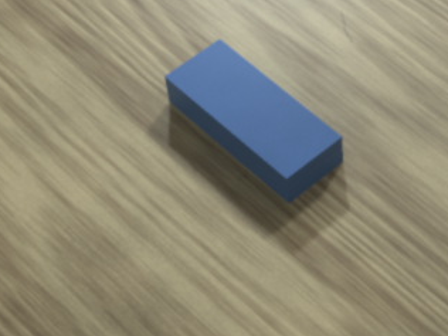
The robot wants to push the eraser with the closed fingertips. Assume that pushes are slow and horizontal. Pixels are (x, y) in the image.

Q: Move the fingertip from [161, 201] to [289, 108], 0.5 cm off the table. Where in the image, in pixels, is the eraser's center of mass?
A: [253, 118]

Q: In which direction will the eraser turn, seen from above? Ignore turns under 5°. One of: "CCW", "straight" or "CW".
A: CCW
